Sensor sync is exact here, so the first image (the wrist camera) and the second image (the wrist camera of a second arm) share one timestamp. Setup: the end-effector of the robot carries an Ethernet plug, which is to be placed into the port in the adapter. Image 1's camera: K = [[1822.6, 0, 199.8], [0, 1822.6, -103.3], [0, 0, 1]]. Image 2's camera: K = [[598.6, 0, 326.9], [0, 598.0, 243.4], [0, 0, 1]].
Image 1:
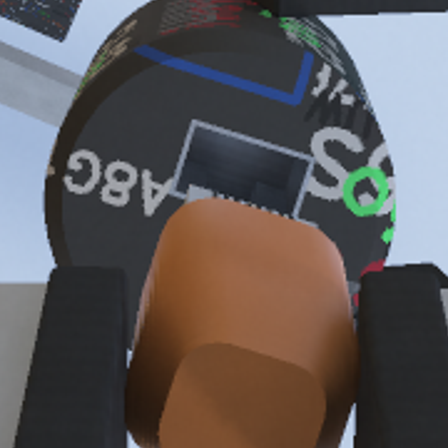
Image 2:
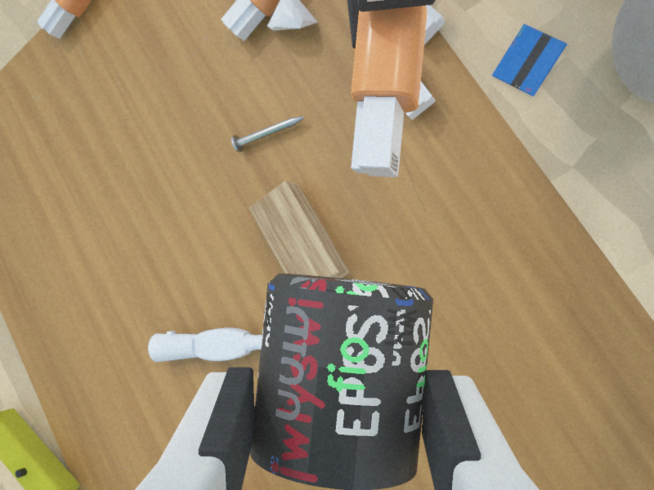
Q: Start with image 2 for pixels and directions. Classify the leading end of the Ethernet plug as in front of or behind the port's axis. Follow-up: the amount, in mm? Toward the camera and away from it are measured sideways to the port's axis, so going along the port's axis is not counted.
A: 0.1 mm behind

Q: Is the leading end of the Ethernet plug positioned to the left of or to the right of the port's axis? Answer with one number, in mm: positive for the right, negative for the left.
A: 0.1
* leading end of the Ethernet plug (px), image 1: (241, 238)
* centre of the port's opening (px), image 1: (242, 175)
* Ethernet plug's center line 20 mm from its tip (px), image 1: (242, 309)
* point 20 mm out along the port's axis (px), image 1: (243, 227)
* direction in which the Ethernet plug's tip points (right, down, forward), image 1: [0.02, -0.08, 1.00]
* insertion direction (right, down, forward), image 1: [0.02, -0.08, 1.00]
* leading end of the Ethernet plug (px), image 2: (378, 172)
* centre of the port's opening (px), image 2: (367, 282)
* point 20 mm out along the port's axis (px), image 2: (376, 190)
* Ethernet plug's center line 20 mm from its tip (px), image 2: (387, 81)
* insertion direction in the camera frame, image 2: [-0.10, 0.99, -0.03]
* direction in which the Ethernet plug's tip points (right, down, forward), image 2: [-0.10, 0.99, -0.04]
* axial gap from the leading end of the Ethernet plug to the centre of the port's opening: 23.9 mm
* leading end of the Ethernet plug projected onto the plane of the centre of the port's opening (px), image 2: (367, 282)
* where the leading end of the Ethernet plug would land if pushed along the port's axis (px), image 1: (241, 175)
